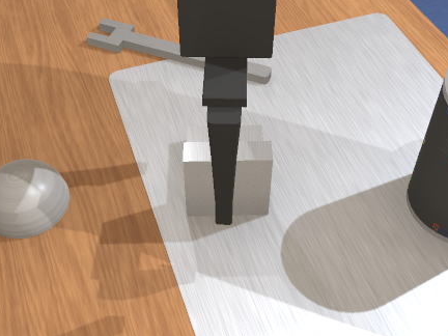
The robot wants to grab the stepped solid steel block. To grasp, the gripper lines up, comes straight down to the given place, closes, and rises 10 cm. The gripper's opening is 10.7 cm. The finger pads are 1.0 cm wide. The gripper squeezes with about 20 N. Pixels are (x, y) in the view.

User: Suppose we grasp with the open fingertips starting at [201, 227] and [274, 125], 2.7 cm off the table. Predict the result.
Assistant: It swings in the fingers, since they grip too far from its center of mass.
